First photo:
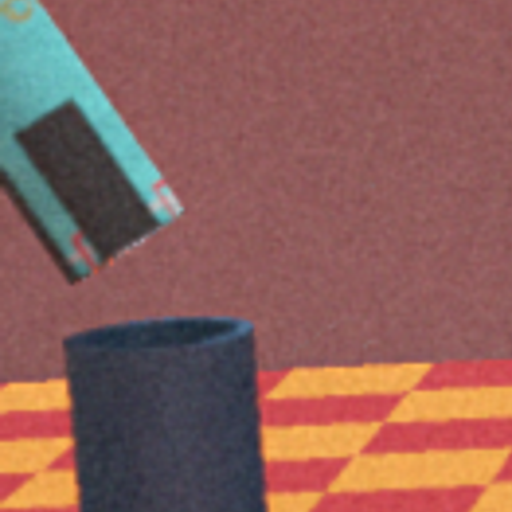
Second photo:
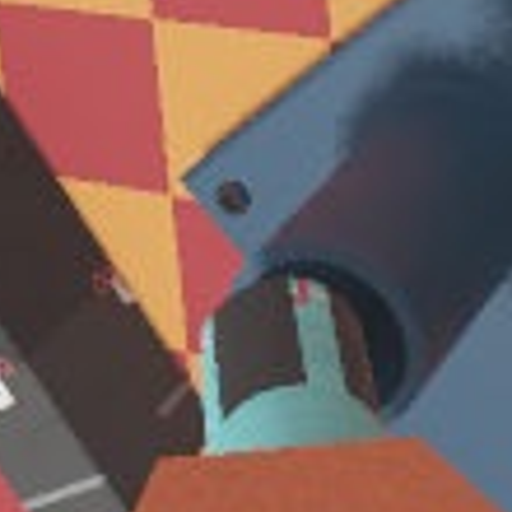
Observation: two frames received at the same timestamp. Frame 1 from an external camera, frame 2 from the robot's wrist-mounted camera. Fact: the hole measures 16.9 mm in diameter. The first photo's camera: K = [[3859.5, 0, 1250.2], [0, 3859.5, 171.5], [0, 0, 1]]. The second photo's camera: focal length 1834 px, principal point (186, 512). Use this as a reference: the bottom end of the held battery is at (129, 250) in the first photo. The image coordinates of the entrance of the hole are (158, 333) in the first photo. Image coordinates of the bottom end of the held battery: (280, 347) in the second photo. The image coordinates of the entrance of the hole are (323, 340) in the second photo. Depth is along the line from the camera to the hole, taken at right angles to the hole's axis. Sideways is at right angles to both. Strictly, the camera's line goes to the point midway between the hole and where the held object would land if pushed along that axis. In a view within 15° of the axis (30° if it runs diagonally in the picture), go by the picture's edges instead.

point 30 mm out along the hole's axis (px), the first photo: (135, 61)
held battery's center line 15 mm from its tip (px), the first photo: (47, 134)
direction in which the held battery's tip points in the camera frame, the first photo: [0.54, 0.83, 0.13]
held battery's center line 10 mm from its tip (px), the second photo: (291, 412)
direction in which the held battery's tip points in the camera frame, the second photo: [-0.04, -0.61, 0.79]
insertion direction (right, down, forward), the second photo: [0.47, -0.56, 0.68]
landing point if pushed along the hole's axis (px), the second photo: (330, 290)
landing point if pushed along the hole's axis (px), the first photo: (137, 344)
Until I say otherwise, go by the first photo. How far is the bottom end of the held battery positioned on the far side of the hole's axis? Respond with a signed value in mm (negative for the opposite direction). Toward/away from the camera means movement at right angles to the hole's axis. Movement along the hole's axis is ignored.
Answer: -5.1
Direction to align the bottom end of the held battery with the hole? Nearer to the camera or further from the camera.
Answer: further
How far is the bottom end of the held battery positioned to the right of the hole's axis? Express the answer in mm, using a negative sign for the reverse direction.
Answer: -2.3
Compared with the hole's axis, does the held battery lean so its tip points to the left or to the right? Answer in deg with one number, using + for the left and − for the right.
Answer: -29.2
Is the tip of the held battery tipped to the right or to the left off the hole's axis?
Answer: right
